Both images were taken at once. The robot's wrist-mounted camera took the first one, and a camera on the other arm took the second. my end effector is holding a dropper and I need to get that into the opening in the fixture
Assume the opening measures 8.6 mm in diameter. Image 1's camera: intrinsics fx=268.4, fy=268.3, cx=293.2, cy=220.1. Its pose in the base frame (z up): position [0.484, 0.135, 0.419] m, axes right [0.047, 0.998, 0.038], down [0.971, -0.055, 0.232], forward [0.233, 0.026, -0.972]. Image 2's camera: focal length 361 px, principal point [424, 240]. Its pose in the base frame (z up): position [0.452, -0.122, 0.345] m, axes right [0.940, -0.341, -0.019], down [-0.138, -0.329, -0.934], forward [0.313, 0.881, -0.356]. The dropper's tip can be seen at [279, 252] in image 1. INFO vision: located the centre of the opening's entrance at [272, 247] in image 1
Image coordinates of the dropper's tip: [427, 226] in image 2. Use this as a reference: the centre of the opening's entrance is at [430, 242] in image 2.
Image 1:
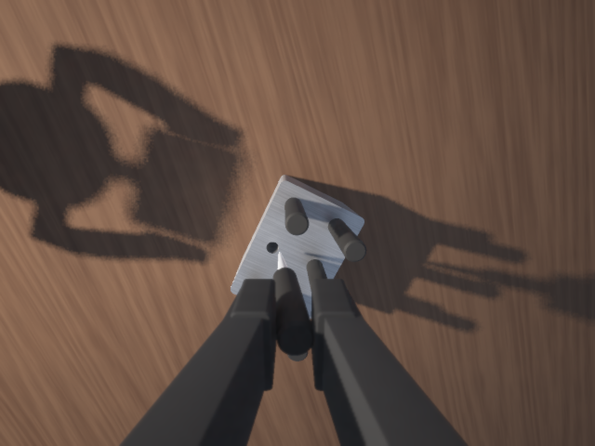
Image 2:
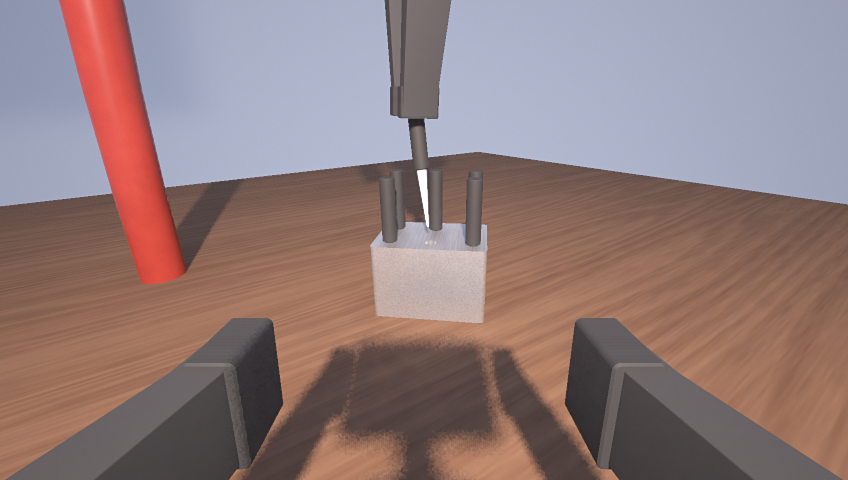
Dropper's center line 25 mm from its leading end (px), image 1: [282, 265]
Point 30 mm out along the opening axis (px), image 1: [270, 264]
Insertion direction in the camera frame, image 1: [-0.04, -0.23, 0.97]
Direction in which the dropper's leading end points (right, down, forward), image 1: [-0.10, -0.16, 0.98]
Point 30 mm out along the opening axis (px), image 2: [430, 205]
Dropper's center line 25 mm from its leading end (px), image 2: [424, 194]
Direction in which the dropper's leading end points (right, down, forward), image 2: [0.11, 0.94, 0.32]
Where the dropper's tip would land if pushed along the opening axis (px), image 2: [427, 240]
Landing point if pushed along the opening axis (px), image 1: [280, 246]
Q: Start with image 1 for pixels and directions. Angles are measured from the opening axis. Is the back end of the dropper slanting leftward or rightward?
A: It slants rightward.
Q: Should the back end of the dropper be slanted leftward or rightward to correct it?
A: It should be slanted leftward.
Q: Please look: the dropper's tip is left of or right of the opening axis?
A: Right
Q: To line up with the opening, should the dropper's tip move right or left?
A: Left
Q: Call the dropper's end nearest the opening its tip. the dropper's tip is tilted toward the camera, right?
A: no
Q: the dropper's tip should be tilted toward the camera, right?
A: yes
